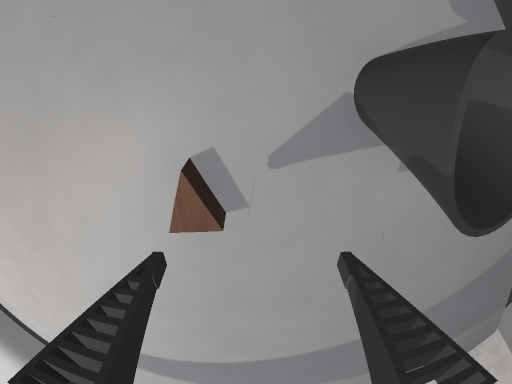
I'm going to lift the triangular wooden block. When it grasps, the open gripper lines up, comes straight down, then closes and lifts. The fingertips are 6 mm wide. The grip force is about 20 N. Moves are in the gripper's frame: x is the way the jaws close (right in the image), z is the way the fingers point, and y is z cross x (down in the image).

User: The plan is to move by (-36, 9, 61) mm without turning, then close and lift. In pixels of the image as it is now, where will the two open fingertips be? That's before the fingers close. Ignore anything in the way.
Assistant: (145, 204) and (257, 205)

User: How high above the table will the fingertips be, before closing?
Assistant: 6 mm

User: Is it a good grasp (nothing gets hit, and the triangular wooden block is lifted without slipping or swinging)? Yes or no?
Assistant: Yes
